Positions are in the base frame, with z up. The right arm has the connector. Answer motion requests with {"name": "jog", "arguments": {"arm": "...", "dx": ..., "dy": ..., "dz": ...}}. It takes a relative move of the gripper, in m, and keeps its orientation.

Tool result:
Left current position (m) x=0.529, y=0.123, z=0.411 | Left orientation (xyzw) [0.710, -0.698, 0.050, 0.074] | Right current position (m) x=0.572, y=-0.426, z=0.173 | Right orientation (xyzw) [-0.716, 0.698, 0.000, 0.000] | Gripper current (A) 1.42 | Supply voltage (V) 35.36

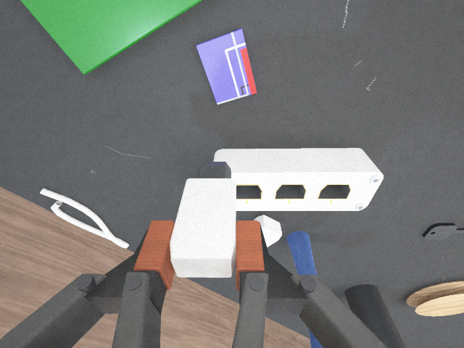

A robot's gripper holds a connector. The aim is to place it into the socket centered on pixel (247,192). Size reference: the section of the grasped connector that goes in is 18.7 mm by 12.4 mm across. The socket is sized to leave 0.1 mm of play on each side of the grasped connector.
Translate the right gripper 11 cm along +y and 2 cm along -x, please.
{"name": "jog", "arguments": {"arm": "right", "dx": -0.020, "dy": 0.110, "dz": 0.000}}
